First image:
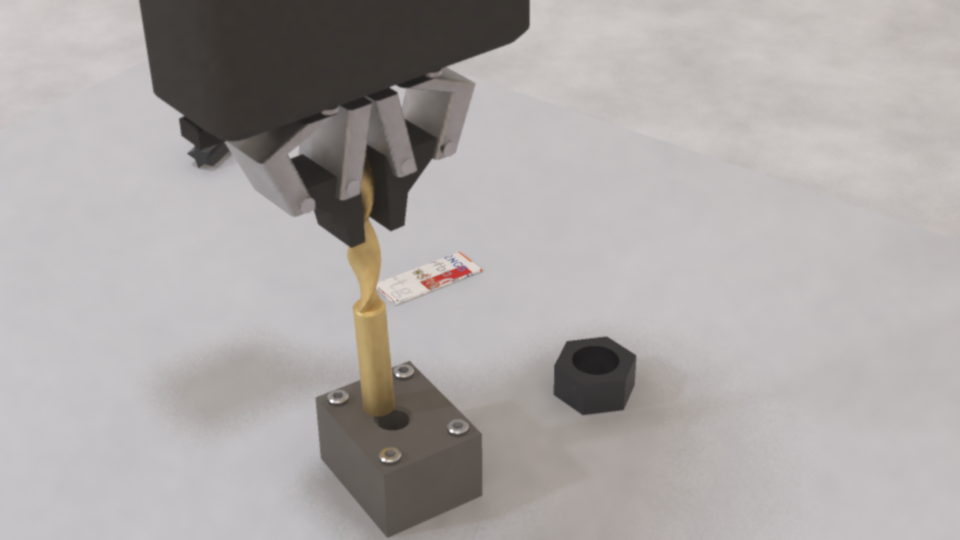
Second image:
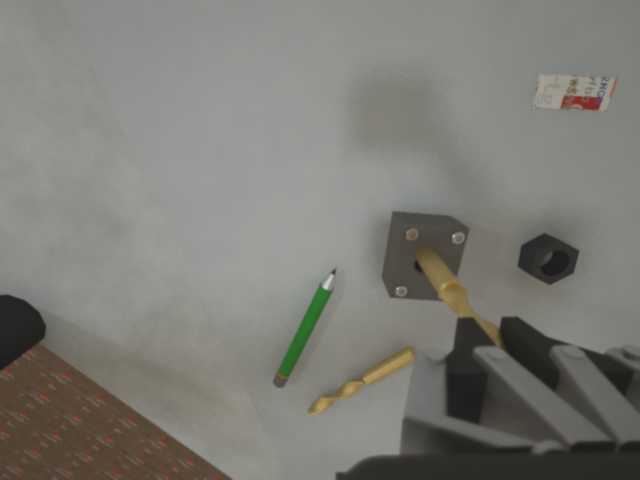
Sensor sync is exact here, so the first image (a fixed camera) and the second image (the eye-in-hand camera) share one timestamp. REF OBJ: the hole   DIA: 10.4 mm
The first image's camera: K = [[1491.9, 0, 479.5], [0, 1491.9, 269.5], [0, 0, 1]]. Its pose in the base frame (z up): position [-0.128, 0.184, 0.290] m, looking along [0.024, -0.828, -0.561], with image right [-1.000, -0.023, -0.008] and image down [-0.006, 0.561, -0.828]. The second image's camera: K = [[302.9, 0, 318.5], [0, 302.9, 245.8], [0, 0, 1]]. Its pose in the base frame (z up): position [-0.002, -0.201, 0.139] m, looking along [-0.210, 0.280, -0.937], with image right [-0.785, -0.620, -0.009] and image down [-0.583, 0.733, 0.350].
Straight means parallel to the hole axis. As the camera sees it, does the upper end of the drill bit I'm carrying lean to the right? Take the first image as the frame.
No
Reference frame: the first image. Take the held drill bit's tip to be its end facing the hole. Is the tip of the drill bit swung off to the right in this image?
Yes.
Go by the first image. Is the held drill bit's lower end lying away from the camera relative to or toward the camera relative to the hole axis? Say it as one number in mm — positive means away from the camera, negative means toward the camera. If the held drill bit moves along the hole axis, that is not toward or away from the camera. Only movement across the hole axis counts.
+4.8
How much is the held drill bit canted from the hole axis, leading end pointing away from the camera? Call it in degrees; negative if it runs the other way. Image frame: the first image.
+1
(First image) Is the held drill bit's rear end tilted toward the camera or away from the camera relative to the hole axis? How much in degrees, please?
toward, 1°
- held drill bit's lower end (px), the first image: (379, 408)
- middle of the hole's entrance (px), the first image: (393, 417)
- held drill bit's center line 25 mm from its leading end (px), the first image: (373, 347)
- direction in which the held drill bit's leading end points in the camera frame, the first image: [0.04, 0.81, 0.58]
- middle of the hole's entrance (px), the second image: (424, 265)
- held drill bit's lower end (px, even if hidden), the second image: (424, 254)
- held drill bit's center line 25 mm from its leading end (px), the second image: (439, 274)
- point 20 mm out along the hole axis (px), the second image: (437, 281)
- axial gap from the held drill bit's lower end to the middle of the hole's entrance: 0.3 mm
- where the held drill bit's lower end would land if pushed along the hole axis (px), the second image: (424, 254)
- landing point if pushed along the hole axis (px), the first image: (379, 409)
